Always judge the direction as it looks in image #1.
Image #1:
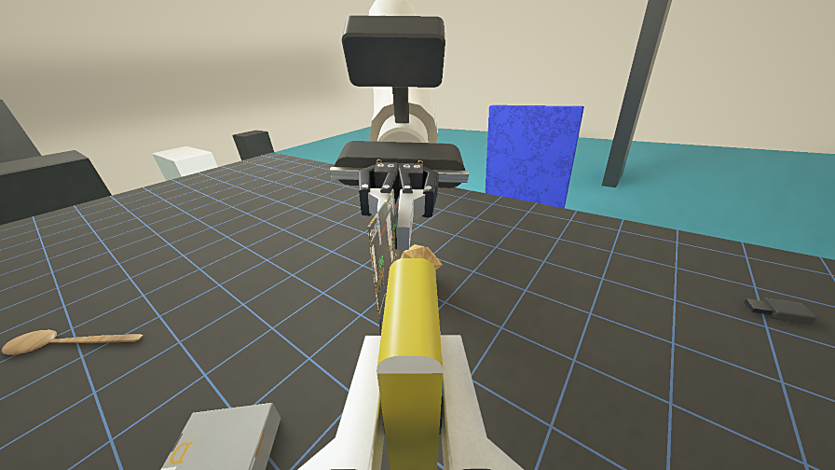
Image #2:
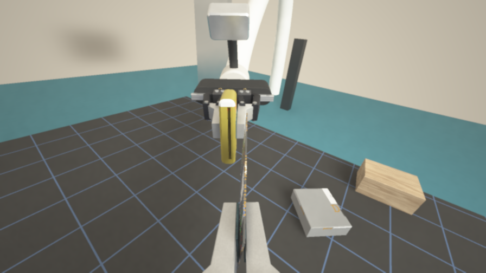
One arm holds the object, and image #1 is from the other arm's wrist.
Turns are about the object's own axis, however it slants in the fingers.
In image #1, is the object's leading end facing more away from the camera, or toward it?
Toward
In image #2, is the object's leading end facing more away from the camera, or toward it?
Away
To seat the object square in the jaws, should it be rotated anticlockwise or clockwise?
Clockwise
